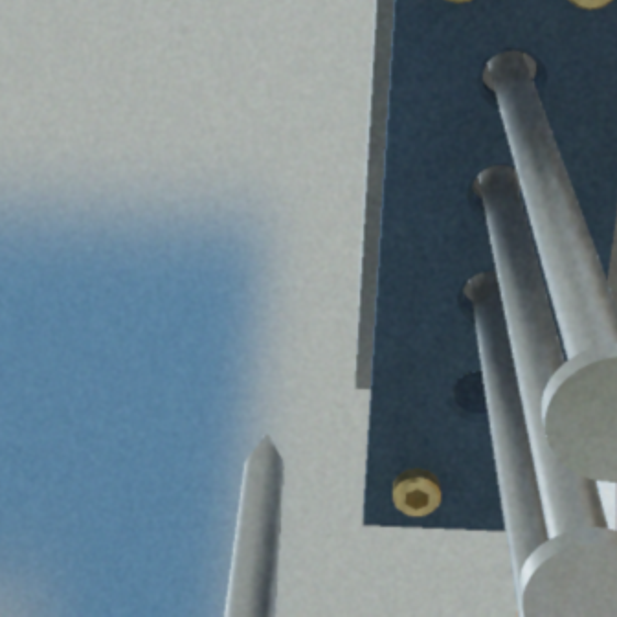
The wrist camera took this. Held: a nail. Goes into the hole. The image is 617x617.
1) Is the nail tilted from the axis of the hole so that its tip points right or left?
left
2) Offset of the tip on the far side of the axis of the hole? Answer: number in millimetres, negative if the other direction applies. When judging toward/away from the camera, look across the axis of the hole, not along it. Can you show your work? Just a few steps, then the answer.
Tip at (267, 436), hole at (479, 396)
Gap along the axis ≈ 7.8 mm
Pushed straight in, it lands at (275, 378)
Its miss has a component of 17.1 px towards the camera
Scale that way ≈ 8.05 px/mm
Offset = 17.1 / 8.05 = 2.1 mm
=> -2.1
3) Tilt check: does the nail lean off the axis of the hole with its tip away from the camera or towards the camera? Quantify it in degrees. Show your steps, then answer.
If it were straight, the nail would be seen about 44° from end-on
It's seen about 28° from end-on
Its back end leans 44 - 28 = 16° towards the camera, so its tip points away from the camera
=> 16 degrees away
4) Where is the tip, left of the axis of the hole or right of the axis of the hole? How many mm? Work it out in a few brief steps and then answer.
Tip at (267, 436), hole at (479, 396)
Gap along the axis ≈ 7.8 mm
Pushed straight in, it lands at (275, 378)
Its miss has a component of 204.2 px left
Scale that way ≈ 9.7 px/mm
Offset = 204.2 / 9.7 = 21.1 mm
=> 21.1 mm left
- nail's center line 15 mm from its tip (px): (257, 536)
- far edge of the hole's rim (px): (479, 417)
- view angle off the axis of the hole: 42 degrees
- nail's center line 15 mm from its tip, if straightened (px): (246, 580)
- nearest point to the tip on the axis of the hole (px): (488, 455)
